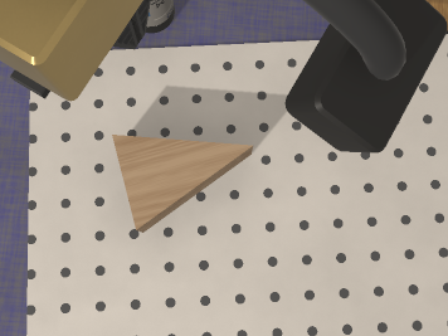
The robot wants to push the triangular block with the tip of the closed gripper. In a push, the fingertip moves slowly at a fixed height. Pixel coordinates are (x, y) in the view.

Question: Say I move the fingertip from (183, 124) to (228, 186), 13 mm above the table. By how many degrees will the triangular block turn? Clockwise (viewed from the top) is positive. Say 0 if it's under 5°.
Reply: 39
